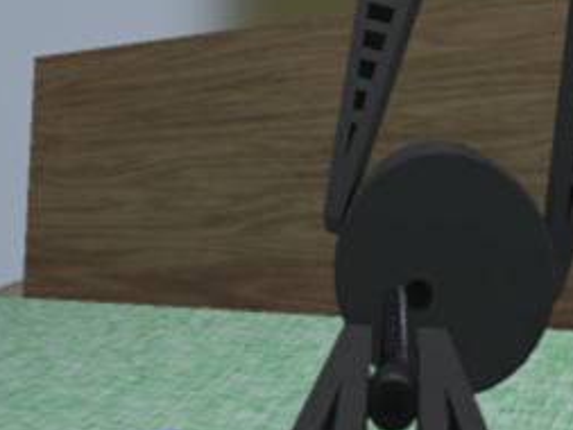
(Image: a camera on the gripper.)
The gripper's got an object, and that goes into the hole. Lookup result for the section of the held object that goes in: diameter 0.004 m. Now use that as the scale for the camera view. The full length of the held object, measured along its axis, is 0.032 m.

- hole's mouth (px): [418, 295]
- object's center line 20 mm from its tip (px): [394, 354]
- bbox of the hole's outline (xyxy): [404, 279, 432, 312]
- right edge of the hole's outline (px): [432, 295]
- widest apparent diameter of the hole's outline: 33 px
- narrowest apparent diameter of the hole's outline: 29 px
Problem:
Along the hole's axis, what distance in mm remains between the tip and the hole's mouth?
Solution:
Unclear when looking along the axis: probably 0 to 13 mm. A look from the side would settle it.
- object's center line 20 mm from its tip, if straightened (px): [394, 340]
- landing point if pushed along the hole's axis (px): [396, 287]
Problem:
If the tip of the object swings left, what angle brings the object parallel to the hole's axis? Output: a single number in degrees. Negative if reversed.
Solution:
0.2
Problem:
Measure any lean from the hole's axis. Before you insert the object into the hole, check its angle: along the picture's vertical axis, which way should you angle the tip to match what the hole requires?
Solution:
Down
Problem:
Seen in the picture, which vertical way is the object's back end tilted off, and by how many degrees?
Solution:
Down, 4.7°
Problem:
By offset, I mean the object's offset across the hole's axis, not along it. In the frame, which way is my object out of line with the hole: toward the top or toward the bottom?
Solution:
top
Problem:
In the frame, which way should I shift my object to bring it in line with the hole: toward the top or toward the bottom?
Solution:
bottom
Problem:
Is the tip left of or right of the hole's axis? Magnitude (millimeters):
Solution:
4 mm left
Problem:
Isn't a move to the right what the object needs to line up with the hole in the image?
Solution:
Yes
